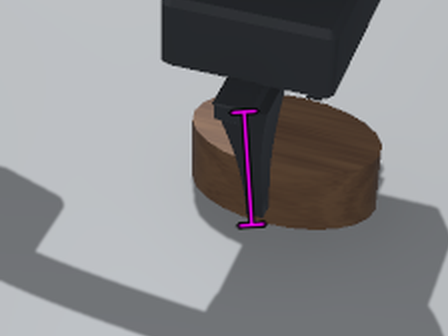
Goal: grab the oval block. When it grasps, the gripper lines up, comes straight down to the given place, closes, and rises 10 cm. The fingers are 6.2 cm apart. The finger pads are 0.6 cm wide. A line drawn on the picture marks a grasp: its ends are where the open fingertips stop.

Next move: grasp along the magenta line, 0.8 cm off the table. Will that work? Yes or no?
Yes
